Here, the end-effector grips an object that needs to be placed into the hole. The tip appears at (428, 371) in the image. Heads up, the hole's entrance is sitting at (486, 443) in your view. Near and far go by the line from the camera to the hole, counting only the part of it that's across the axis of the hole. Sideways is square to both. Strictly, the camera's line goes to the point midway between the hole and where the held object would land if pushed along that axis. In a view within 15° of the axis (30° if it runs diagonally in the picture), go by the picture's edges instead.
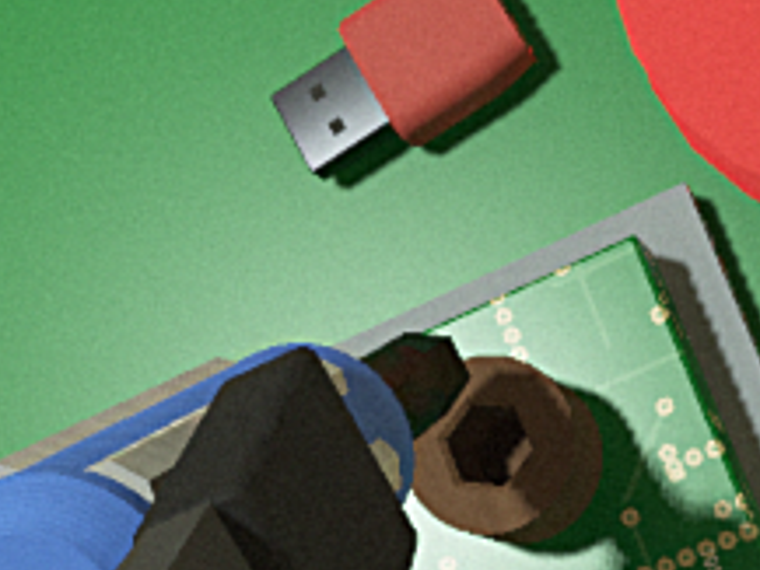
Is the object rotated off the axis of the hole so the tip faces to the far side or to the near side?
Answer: far side
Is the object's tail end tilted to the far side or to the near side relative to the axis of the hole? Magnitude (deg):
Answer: near side, 11°
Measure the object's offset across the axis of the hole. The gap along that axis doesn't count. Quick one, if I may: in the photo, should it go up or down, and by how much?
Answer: Down, 4 mm
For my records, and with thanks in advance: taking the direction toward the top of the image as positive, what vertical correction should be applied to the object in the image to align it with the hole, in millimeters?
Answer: -4 mm
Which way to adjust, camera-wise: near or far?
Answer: Near.
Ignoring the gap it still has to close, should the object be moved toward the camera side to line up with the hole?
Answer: Yes
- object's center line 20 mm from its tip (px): (364, 414)
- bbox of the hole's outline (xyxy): [445, 402, 528, 485]
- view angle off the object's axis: 21°
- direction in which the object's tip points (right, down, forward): [0.21, -0.23, 0.95]
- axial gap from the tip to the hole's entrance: 12 mm
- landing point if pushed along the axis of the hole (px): (464, 390)
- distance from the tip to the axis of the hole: 6 mm
